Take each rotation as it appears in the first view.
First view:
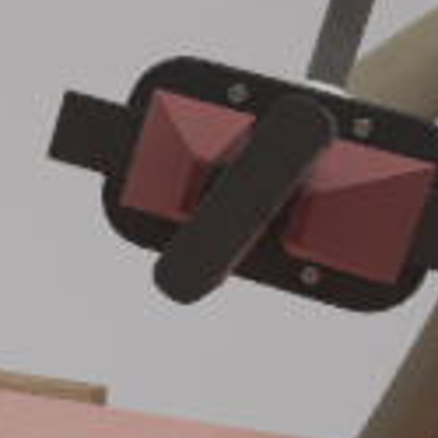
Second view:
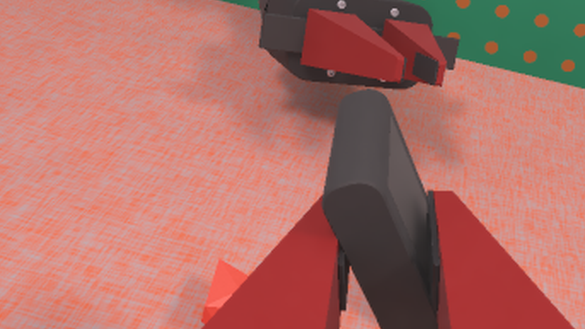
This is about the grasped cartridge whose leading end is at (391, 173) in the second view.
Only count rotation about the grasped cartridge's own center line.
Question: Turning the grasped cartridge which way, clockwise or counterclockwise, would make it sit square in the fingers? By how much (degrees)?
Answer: Counterclockwise, 20 degrees
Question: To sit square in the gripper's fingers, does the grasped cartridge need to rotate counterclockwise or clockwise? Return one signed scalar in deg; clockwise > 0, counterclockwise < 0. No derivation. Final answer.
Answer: -20
